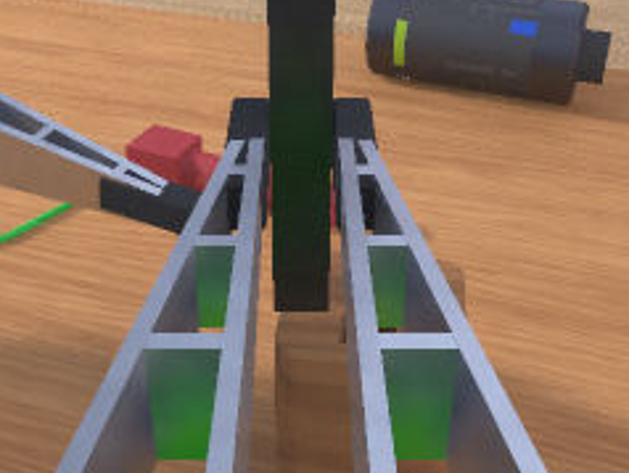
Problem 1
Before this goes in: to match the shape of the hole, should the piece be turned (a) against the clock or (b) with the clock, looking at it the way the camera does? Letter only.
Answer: b
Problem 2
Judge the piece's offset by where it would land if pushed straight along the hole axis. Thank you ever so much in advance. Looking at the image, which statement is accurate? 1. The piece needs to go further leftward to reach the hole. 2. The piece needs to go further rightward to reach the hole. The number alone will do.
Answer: 2
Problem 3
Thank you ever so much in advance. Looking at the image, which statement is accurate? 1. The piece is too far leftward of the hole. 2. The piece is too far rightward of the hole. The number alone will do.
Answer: 1
